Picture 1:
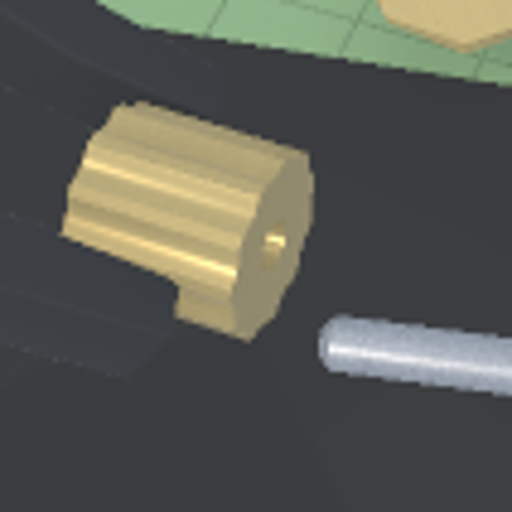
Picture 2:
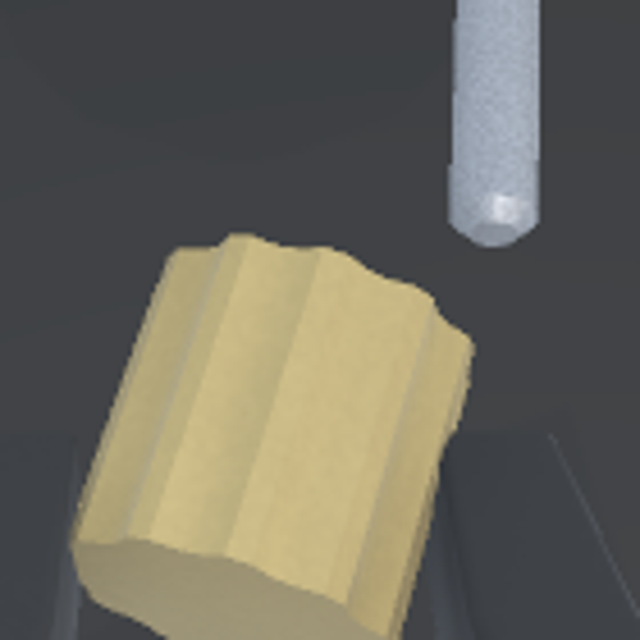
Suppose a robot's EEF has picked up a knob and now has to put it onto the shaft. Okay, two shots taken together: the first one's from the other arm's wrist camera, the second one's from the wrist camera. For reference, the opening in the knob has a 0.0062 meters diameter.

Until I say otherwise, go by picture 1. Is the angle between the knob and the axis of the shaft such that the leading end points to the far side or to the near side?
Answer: near side
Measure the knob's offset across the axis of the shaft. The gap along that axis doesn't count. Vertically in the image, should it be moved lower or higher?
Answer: Lower
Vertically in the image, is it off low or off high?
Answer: High
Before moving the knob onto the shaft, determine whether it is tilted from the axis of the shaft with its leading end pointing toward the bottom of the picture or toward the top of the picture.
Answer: down
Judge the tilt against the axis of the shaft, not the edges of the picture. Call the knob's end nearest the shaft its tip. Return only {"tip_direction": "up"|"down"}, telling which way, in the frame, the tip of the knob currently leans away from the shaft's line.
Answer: {"tip_direction": "down"}
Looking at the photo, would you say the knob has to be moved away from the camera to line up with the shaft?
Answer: No
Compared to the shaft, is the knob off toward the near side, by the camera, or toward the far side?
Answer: Toward the far side, 6.6 mm.
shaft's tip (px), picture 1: [322, 341]
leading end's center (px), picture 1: [273, 246]
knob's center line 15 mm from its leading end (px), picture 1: [151, 207]
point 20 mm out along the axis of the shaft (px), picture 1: [138, 317]
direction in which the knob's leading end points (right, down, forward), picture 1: [0.94, 0.28, -0.22]
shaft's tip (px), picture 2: [493, 234]
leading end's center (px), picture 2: [314, 327]
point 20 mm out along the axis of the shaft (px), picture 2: [487, 512]
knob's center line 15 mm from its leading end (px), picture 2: [248, 533]
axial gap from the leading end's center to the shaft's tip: 7.8 mm
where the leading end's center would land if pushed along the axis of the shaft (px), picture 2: [320, 223]
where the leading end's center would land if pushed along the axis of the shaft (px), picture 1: [343, 255]
